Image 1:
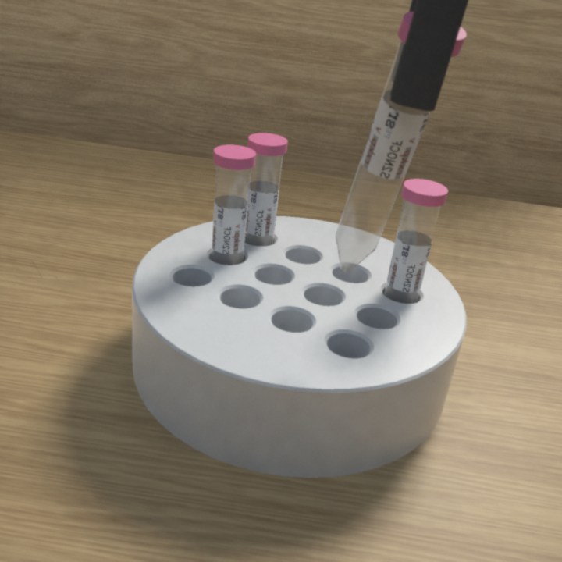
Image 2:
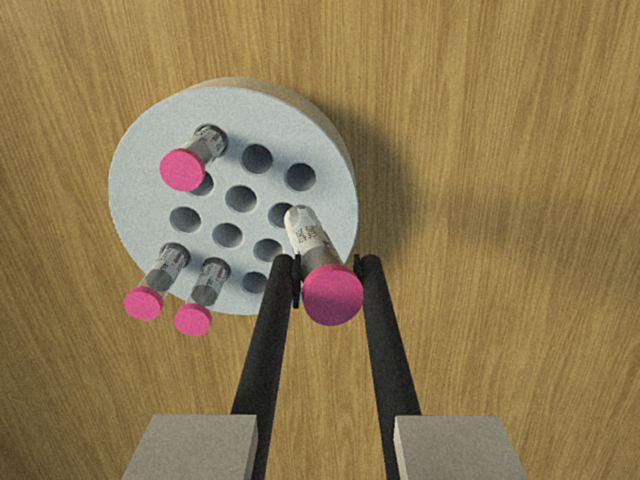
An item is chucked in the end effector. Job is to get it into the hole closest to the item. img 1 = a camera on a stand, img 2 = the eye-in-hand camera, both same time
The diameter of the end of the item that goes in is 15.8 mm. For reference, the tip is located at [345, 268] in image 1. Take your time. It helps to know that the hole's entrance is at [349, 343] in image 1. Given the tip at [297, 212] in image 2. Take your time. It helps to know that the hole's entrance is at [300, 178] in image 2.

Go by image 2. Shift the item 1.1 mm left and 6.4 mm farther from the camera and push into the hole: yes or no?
No. That move goes the wrong way. Swing the item's tail end 9 degrees left and 10 degrees farther from the camera, pivoting on its tip. Shift the item 1.1 mm left and 6.4 mm closer to the camera. Then push it straight in.
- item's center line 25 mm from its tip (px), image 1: [364, 217]
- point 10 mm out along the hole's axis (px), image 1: [352, 323]
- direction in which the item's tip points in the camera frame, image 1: [-0.21, 0.73, 0.65]
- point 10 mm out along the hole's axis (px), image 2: [299, 184]
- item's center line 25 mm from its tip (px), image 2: [303, 227]
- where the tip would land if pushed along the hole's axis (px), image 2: [300, 188]
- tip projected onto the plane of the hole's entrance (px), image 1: [333, 340]
